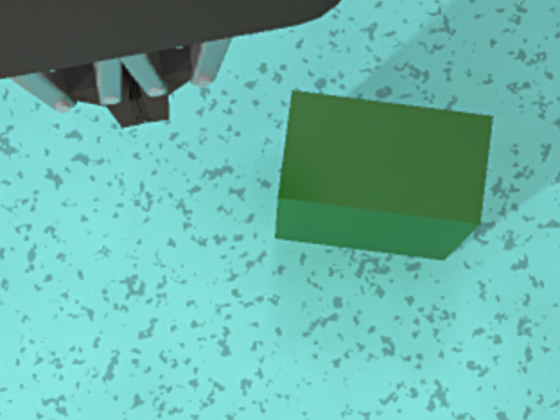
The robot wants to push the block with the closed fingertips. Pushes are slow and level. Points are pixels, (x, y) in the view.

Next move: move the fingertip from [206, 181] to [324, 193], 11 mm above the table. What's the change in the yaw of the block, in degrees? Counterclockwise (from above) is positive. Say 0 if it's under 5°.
0
